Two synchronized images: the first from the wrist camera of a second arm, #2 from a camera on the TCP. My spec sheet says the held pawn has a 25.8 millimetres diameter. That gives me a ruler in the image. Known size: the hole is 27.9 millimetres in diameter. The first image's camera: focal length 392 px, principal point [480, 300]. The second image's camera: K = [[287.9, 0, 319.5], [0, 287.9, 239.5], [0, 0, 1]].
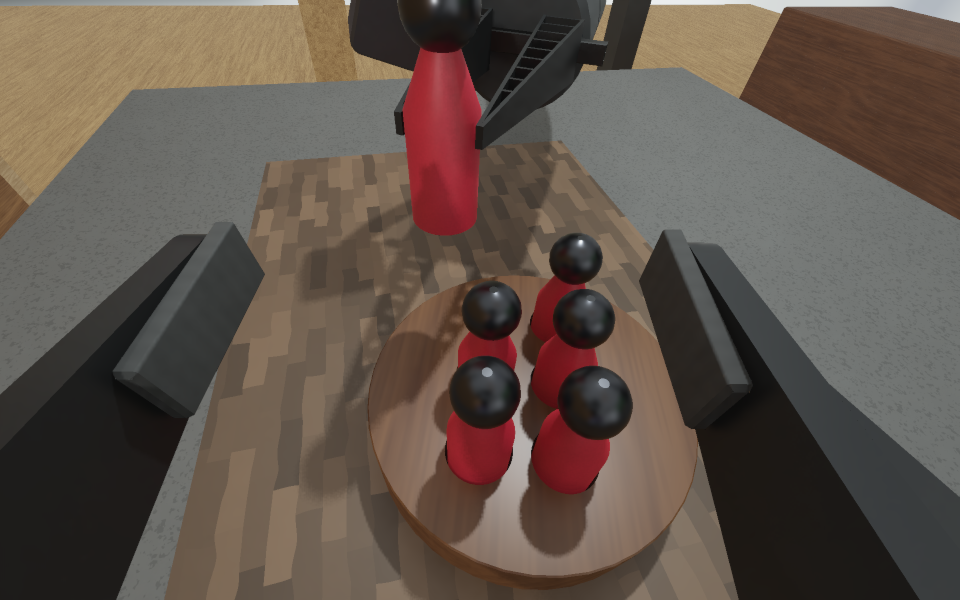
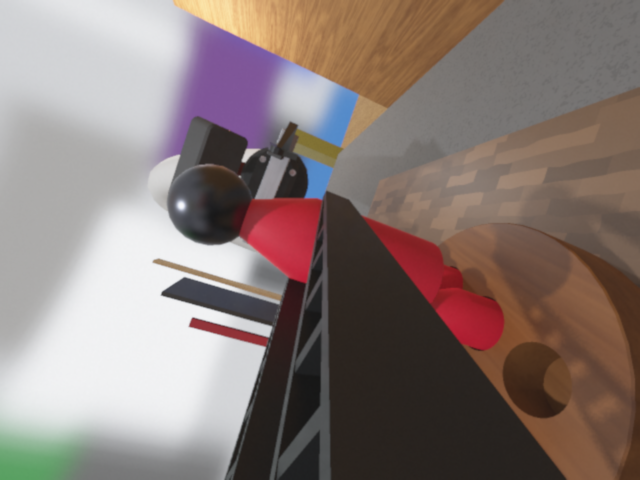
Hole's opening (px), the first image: [489, 318]
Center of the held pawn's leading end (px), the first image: [445, 216]
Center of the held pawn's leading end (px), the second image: [418, 278]
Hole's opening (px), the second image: [533, 377]
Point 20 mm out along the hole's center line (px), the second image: [493, 365]
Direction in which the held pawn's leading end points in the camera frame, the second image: [0.92, 0.33, 0.21]
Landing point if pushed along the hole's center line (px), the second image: [561, 328]
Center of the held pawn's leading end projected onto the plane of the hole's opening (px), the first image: [447, 319]
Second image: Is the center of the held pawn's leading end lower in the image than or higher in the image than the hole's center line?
Higher
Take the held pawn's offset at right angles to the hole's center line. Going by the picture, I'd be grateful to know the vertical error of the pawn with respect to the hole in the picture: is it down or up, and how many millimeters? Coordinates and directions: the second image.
Up, 21.5 mm
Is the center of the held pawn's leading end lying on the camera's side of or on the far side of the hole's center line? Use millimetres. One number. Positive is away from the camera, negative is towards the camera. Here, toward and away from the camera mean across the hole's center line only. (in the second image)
-6.5
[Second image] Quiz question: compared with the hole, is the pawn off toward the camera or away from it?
Toward it
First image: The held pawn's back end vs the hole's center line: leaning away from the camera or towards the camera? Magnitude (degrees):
0 degrees
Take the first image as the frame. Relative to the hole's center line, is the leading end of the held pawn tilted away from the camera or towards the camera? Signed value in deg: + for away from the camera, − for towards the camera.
0
